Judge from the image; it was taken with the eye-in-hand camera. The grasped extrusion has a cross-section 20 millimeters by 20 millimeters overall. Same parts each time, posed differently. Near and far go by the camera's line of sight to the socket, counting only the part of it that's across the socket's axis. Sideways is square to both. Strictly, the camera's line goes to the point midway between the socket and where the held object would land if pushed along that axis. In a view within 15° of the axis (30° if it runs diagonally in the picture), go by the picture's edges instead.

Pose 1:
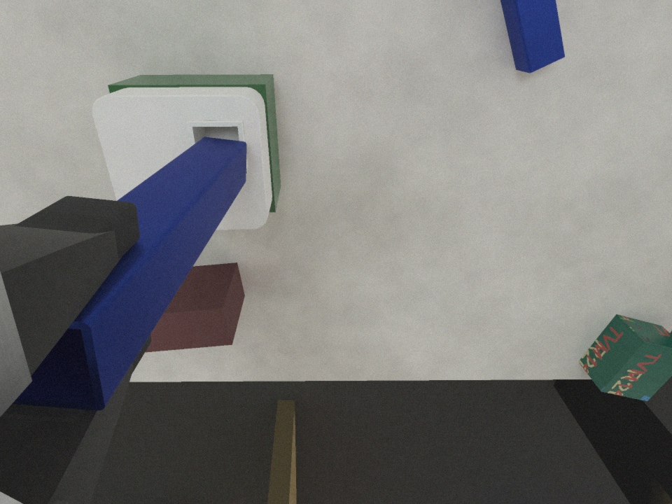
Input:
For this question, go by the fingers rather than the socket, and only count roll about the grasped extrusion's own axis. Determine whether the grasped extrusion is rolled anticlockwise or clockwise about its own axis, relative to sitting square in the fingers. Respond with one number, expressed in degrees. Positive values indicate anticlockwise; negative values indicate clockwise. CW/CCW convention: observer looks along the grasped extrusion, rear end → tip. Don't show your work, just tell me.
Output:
-0.3
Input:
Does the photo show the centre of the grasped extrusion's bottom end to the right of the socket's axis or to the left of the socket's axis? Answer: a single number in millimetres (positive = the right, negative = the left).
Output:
3.2
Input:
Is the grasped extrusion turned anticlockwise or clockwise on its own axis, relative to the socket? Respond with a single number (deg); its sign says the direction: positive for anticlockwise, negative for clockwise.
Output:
-6.9
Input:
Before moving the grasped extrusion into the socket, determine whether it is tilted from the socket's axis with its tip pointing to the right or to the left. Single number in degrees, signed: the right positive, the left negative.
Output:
2.0
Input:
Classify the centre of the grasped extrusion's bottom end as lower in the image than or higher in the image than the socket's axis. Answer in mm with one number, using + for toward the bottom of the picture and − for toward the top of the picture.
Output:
4.5
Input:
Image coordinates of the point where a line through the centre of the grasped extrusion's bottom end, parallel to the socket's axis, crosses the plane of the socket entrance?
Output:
(226, 158)
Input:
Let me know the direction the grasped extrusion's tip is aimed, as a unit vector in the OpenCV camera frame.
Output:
[-0.01, -0.45, 0.89]

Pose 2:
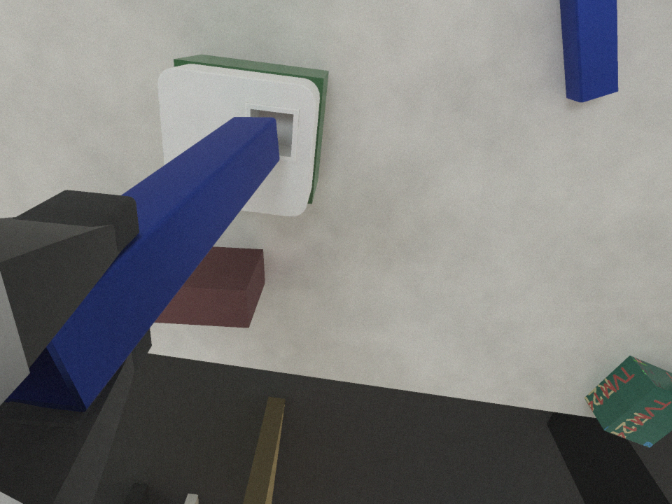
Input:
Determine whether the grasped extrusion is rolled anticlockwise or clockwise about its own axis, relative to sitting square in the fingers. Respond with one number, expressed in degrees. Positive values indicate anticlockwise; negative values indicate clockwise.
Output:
7.0
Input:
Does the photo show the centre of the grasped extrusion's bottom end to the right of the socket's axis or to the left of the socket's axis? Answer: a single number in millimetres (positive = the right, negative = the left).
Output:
-4.0
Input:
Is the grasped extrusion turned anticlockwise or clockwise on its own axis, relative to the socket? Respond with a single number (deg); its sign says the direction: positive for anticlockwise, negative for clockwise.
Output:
7.4
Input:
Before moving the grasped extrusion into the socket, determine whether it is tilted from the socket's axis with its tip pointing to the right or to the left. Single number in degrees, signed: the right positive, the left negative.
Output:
5.5
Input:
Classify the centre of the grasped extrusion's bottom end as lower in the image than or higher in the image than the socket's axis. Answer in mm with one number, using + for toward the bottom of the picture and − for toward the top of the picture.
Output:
-0.4
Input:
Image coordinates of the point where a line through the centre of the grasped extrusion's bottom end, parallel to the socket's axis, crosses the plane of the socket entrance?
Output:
(262, 132)
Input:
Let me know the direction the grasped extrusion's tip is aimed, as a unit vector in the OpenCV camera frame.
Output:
[0.14, -0.52, 0.84]

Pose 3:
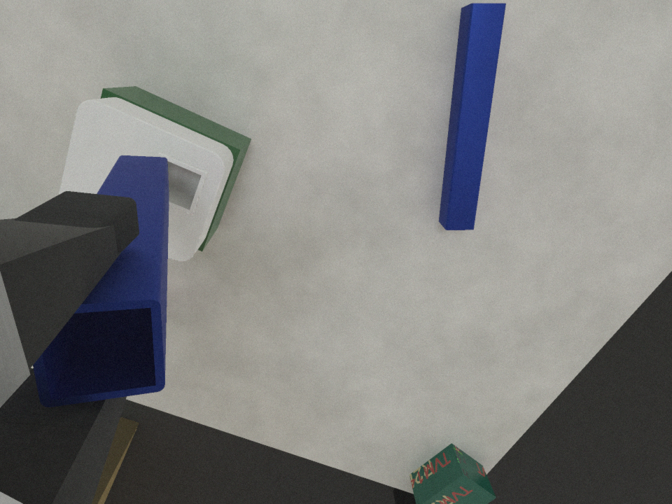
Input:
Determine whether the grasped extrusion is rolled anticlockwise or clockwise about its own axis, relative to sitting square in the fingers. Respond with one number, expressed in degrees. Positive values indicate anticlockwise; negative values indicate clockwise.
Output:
-1.4
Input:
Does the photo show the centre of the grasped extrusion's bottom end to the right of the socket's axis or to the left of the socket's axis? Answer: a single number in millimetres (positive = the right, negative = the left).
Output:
-5.5
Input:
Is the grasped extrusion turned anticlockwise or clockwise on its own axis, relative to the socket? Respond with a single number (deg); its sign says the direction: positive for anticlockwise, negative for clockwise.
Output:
18.6
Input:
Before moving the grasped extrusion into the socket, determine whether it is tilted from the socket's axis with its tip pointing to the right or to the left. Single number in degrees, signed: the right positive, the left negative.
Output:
-17.8
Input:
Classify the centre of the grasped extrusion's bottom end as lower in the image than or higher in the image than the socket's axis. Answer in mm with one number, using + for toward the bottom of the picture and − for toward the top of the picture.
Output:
-9.1
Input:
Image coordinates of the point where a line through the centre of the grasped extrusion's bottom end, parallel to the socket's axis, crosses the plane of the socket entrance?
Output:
(162, 167)
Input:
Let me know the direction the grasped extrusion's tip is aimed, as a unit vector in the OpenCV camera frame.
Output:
[-0.34, -0.38, 0.86]

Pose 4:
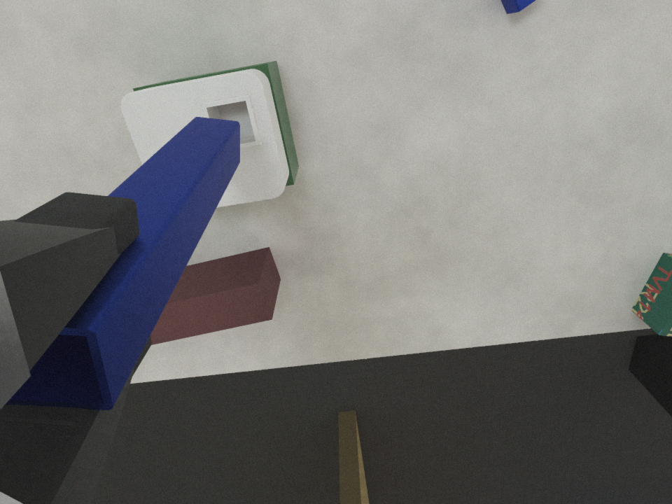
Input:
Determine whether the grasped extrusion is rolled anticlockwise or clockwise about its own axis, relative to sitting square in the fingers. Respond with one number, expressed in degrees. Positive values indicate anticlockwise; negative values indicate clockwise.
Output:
0.1
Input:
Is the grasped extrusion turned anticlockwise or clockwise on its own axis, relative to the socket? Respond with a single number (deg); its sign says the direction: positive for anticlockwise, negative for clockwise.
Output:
-16.1
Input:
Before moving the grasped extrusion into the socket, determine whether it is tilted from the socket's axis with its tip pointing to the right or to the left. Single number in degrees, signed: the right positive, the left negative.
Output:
-1.0
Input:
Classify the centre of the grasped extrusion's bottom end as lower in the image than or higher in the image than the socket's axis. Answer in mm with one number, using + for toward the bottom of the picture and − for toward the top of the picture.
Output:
2.2
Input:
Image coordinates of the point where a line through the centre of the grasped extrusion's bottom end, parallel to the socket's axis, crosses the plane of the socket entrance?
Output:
(231, 129)
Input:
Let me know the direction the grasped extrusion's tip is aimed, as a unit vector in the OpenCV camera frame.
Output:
[-0.03, -0.52, 0.85]

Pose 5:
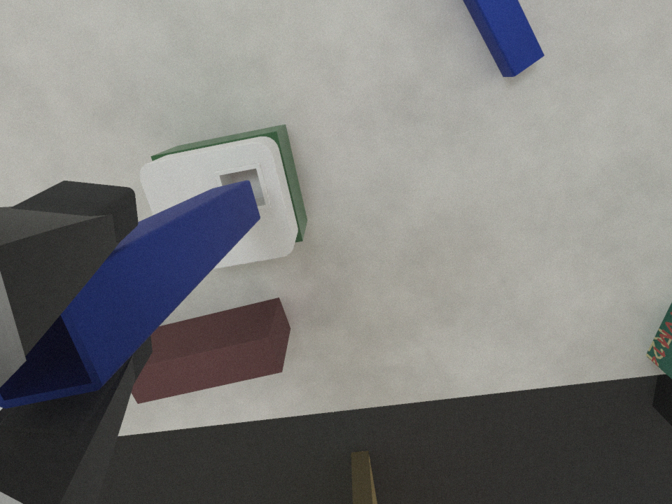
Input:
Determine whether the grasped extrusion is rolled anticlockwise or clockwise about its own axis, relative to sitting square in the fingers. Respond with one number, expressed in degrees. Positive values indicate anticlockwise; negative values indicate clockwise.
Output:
20.2
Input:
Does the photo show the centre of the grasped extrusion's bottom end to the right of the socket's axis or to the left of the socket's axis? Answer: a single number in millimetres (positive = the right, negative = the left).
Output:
2.2
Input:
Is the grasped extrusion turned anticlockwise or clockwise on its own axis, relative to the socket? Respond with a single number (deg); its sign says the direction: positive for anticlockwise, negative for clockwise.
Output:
2.5
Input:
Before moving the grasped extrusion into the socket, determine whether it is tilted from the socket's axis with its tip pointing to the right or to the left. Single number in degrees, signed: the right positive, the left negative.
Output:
1.0
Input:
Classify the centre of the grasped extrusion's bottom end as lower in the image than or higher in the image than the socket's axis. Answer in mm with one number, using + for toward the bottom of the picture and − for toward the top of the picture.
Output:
0.4
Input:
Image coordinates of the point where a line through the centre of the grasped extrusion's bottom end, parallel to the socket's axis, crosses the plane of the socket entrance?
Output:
(246, 191)
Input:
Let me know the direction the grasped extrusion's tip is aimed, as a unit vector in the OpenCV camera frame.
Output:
[0.02, -0.29, 0.96]

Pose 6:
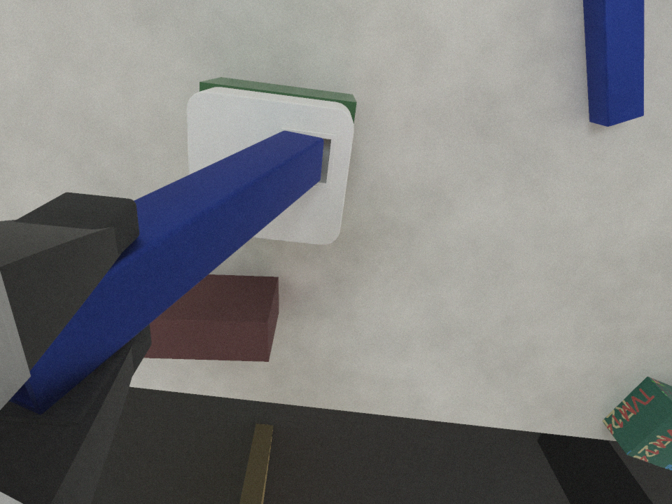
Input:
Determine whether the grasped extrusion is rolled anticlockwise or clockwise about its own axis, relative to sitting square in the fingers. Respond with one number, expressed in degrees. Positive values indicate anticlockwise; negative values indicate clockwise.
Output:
-0.5
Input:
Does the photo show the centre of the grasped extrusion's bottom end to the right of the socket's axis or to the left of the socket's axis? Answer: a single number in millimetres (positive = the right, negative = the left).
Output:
-2.0
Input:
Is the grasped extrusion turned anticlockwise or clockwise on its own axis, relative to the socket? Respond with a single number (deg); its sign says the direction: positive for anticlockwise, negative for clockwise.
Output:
0.4
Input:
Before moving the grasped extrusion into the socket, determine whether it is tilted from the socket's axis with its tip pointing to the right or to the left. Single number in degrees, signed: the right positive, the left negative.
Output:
19.9
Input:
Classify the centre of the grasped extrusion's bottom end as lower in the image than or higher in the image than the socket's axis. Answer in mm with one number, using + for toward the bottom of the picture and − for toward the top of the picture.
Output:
-2.2
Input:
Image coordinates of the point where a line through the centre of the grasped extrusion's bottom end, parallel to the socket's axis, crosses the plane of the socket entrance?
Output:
(302, 154)
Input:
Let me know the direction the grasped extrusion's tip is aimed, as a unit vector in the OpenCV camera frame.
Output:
[0.33, -0.45, 0.83]

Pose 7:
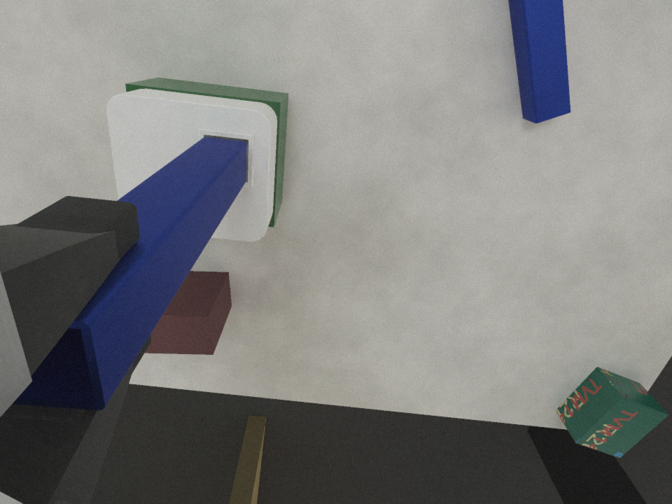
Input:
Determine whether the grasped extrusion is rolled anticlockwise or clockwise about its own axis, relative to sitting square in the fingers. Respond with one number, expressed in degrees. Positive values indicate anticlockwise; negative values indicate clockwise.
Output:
0.0
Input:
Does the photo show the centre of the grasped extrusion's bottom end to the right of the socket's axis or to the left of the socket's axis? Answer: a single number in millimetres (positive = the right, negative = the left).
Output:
0.0
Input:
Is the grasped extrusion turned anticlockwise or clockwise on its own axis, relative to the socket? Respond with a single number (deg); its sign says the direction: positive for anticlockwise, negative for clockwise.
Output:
0.0
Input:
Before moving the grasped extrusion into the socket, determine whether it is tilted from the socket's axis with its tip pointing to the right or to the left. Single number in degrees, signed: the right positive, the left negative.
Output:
0.0
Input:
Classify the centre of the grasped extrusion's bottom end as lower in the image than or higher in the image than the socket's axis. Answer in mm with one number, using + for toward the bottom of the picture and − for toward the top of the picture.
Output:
0.0
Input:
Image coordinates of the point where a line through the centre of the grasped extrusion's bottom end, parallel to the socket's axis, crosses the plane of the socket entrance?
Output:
(226, 159)
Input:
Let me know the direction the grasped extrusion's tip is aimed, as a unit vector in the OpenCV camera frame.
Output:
[-0.01, -0.45, 0.89]

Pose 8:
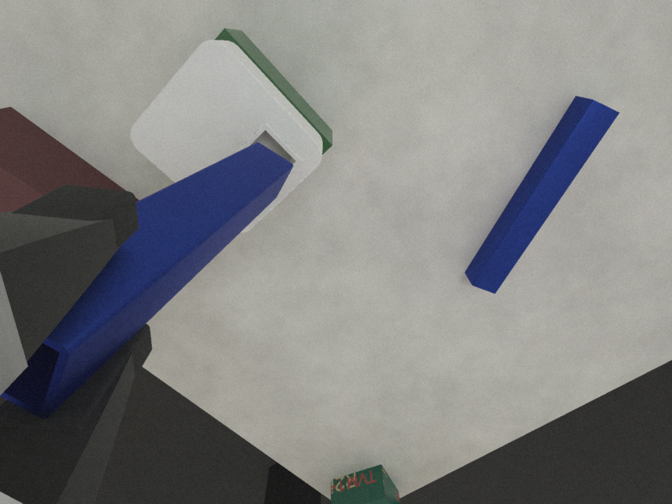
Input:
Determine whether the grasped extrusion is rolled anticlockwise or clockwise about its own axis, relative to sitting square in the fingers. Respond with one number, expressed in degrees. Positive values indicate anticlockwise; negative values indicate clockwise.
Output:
-23.6
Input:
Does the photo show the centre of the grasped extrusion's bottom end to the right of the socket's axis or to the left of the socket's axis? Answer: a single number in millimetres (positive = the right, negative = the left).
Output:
2.3
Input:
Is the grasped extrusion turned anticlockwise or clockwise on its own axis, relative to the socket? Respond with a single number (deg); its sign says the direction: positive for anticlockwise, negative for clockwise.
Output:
17.0
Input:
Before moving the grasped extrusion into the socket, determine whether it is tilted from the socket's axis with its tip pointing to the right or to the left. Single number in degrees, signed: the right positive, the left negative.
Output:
10.1
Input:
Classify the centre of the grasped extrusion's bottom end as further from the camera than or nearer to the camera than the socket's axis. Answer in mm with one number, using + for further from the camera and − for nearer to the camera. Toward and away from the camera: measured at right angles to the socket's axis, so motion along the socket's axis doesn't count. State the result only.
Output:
1.0
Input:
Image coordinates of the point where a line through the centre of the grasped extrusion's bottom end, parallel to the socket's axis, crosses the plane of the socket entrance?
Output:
(269, 164)
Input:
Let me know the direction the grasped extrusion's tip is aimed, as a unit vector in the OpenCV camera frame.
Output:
[0.17, -0.41, 0.90]
